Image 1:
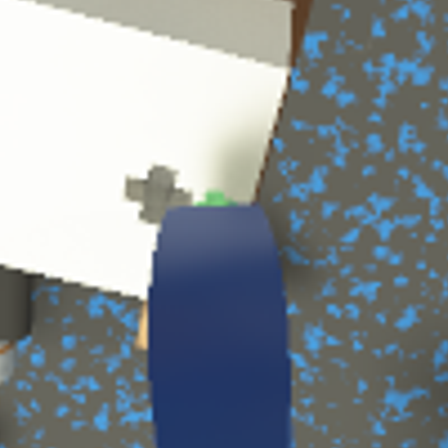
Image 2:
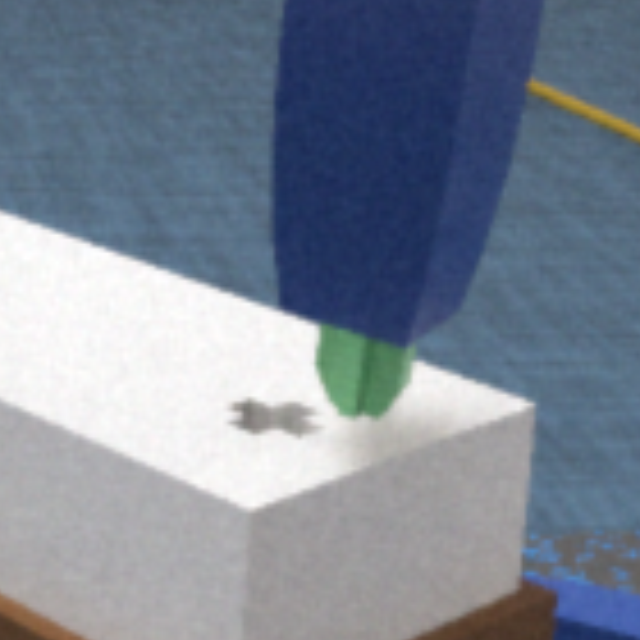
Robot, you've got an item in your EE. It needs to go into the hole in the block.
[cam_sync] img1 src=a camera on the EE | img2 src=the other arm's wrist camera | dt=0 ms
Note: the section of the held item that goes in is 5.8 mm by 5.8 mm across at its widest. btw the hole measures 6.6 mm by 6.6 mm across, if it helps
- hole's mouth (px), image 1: [158, 195]
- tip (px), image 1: [214, 205]
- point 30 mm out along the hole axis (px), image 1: [130, 390]
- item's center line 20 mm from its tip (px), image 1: [219, 335]
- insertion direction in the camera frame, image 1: [0.00, -0.73, 0.68]
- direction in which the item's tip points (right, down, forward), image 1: [-0.08, -0.74, 0.67]
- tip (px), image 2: [356, 409]
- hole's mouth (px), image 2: [274, 417]
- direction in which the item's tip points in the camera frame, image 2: [-0.11, 0.96, 0.24]
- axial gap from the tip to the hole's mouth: 1.9 mm
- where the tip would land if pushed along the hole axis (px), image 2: [354, 437]
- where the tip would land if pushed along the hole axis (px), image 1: [215, 194]

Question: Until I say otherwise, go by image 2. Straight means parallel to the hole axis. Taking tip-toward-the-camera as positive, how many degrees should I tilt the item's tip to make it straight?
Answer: 2.9 degrees

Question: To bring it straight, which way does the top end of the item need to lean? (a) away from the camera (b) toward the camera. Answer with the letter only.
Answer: a

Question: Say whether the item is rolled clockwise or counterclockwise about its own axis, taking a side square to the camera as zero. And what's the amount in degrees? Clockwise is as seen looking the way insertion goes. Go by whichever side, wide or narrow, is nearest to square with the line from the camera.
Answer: 20.6° clockwise

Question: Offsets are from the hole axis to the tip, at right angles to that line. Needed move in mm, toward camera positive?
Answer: -2.1 mm

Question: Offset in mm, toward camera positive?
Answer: 2.1 mm

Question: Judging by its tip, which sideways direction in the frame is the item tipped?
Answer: Left

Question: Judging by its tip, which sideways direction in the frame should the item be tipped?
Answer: Right

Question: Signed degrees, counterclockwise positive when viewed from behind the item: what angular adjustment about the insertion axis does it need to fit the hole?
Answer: -16.1

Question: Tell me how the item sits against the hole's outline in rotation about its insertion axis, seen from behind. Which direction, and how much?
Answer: Counterclockwise, 16.1 degrees
